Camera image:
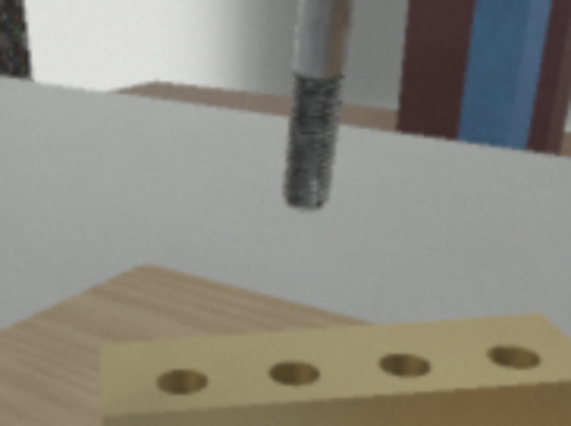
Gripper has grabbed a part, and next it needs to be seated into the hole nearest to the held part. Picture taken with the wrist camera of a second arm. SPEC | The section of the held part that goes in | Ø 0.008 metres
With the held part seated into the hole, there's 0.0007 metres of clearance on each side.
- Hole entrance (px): x=294, y=373

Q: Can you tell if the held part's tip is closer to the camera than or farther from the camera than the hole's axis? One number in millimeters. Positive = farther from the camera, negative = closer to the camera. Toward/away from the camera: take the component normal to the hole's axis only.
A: 3.6
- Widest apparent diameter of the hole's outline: 52 px
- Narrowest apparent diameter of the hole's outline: 25 px
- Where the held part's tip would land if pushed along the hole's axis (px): x=298, y=364
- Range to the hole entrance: 15.1 cm

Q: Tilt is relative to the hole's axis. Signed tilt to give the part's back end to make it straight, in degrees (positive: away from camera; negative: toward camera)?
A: +14°

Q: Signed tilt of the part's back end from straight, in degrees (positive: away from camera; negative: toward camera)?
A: -14°
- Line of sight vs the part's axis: 59°

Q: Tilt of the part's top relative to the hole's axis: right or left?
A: Right

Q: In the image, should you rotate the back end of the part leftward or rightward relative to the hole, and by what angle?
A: Leftward, 3°
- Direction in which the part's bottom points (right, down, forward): [0.02, 0.72, 0.69]
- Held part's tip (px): x=305, y=199
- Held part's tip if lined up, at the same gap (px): x=301, y=206
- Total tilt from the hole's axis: 15°
